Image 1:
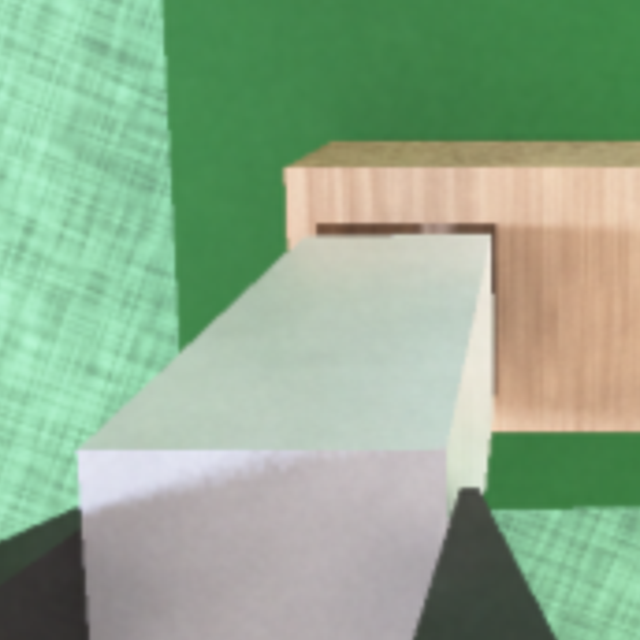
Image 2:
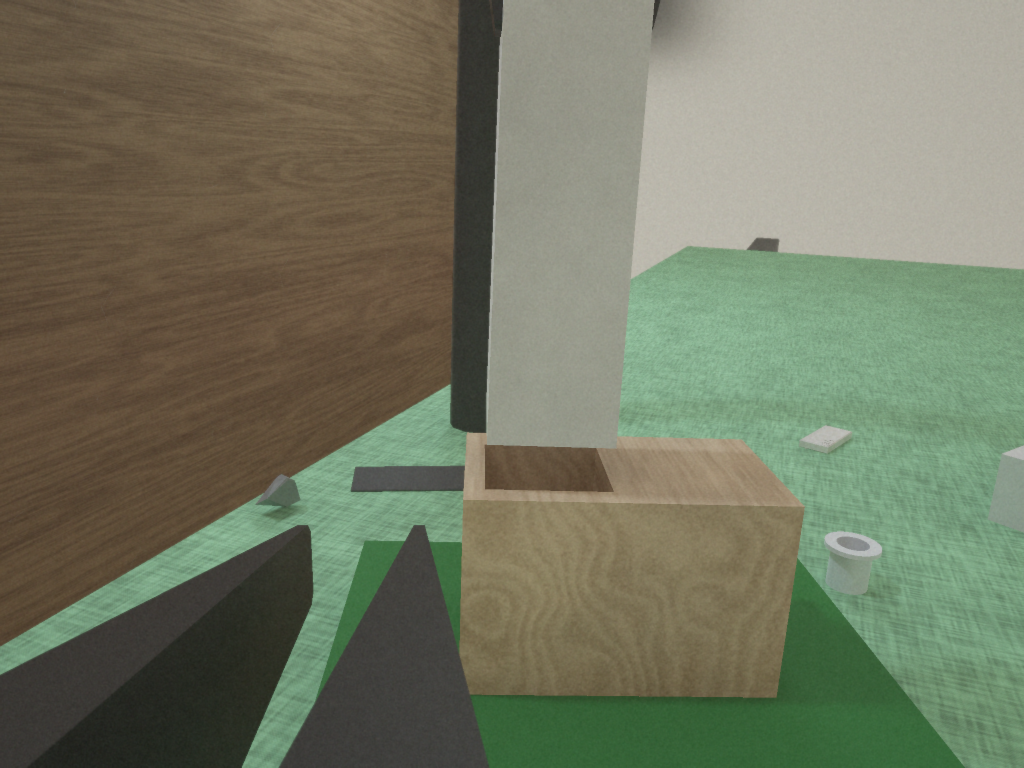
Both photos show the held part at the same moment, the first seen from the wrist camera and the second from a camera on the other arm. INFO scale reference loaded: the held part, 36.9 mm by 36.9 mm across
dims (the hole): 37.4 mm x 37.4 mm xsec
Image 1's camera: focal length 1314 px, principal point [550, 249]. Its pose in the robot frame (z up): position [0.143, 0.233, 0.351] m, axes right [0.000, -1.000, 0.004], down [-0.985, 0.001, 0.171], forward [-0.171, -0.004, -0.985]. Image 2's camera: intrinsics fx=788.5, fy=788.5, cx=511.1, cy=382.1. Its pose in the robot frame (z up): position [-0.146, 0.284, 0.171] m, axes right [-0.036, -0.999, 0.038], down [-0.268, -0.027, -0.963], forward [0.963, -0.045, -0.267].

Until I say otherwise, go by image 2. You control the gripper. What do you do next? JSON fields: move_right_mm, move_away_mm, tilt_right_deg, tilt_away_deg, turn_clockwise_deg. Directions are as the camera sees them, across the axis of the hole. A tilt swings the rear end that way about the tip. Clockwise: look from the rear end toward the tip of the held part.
{"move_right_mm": 0.1, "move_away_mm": 0.0, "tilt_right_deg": 0, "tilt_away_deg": 0, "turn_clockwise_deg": 0}
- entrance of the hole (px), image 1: [407, 311]
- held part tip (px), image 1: [400, 326]
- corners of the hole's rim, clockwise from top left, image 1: [316, 223], [495, 223], [497, 396], [321, 397]
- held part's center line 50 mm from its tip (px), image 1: [368, 397]
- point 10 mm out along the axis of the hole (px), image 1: [402, 322]
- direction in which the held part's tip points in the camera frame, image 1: [-0.01, -0.17, 0.98]
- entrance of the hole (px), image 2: [544, 466]
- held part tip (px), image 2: [546, 425]
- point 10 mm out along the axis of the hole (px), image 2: [546, 436]
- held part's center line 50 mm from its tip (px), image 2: [556, 262]
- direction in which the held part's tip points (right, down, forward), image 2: [-0.04, 0.96, 0.27]
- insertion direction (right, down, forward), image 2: [-0.04, 0.96, 0.27]
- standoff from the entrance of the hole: 13.5 mm
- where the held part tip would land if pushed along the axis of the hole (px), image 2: [544, 466]
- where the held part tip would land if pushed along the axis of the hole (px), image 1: [407, 311]
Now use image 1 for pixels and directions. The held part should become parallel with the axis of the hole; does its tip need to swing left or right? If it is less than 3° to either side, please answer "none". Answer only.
none
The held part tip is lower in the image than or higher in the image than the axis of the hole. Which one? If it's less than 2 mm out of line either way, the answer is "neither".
neither
